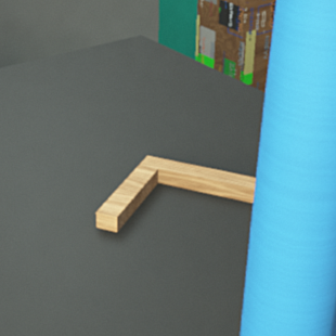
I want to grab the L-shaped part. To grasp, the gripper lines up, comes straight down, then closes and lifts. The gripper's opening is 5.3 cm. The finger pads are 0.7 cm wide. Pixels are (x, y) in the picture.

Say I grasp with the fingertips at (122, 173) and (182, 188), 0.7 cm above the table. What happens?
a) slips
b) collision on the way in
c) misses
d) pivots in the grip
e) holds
e
